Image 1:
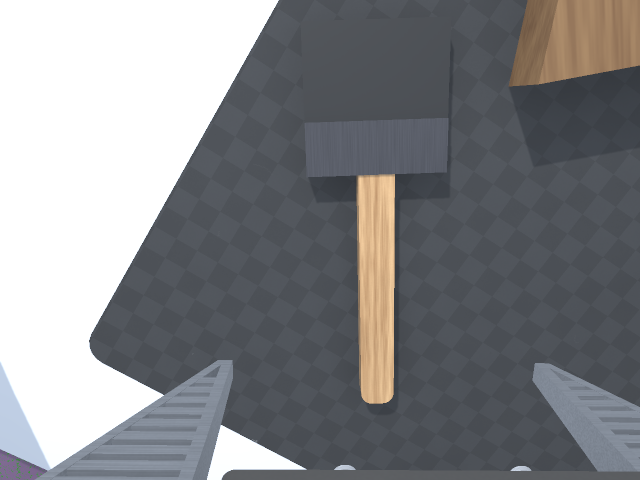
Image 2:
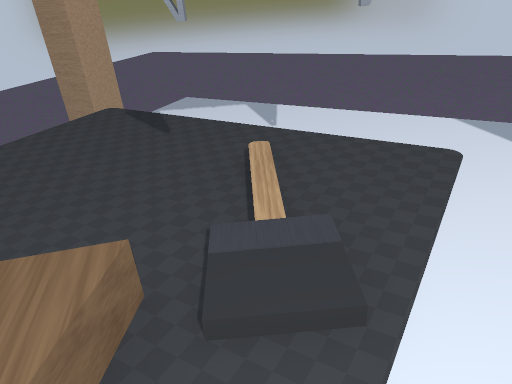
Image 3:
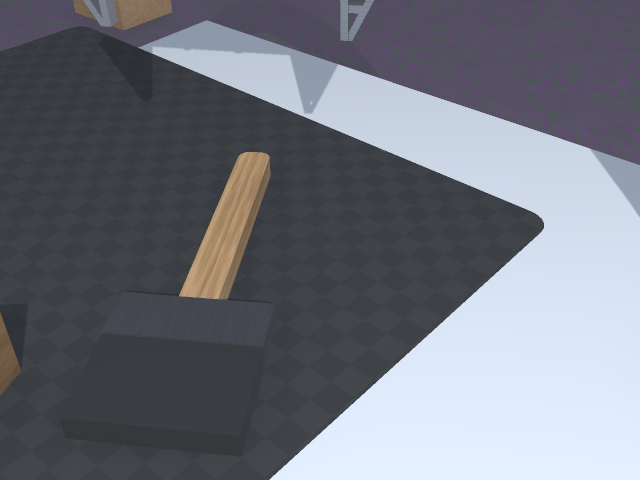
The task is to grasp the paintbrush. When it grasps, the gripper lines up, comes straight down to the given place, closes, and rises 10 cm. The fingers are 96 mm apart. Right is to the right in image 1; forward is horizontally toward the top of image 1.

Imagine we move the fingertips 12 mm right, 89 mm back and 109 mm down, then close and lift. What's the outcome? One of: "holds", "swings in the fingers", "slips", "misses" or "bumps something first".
misses
